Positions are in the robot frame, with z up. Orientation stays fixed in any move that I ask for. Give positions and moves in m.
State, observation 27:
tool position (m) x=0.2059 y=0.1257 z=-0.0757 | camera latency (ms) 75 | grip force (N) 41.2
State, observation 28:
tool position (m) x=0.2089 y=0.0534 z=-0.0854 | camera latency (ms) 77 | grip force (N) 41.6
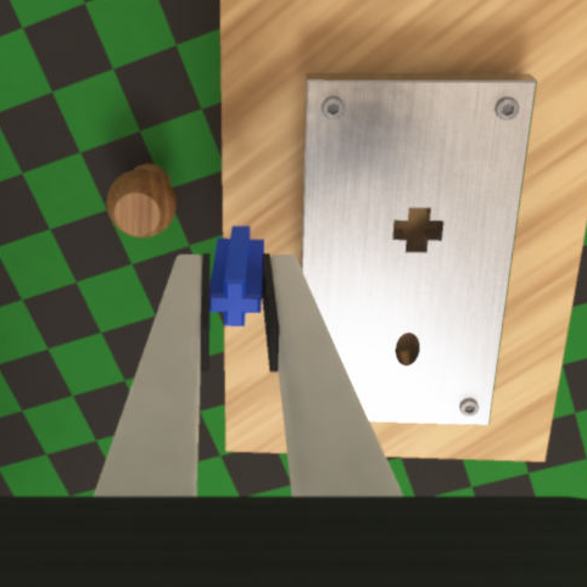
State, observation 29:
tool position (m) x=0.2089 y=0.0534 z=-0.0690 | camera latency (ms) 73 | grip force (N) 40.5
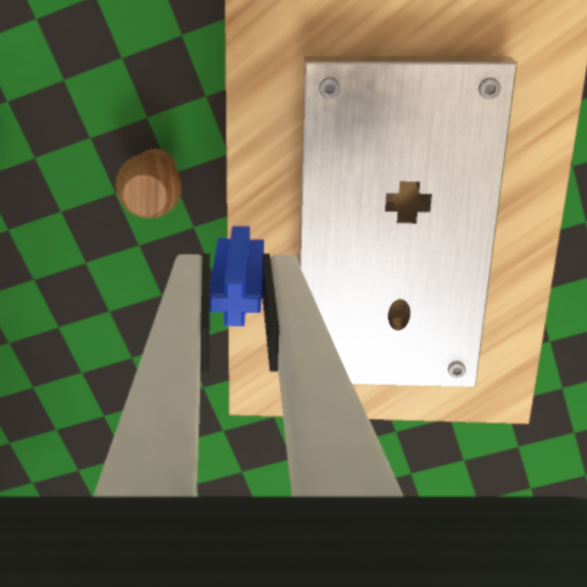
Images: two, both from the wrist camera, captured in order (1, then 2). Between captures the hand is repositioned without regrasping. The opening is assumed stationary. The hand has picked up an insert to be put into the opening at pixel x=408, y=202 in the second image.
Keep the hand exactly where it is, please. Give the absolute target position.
x=0.2089 y=0.0534 z=-0.0690

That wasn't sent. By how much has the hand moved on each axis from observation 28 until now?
x=0.0000 y=0.0000 z=0.0164
